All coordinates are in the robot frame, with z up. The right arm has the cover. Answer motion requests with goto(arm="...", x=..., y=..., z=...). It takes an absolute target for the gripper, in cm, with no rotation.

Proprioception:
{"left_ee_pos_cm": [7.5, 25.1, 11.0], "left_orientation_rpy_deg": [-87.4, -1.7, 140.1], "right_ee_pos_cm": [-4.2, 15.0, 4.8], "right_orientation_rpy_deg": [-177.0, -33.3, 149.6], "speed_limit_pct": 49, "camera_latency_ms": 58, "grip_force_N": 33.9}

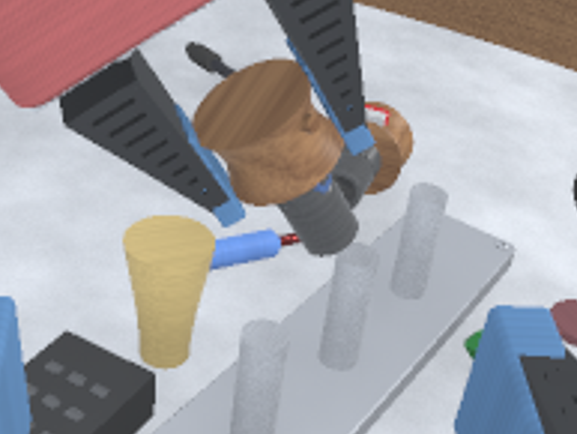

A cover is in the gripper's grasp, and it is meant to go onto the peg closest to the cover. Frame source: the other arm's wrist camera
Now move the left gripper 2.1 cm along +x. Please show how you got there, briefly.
Now at [7.5, 25.1, 11.0]
Move by [2.1, 0.0, 0.0]
x: 7.5 + 2.1 = 9.6
y: 25.1 + 0.0 = 25.1
z: 11.0 + 0.0 = 11.0
Answer: goto(arm="left", x=9.6, y=25.1, z=11.0)
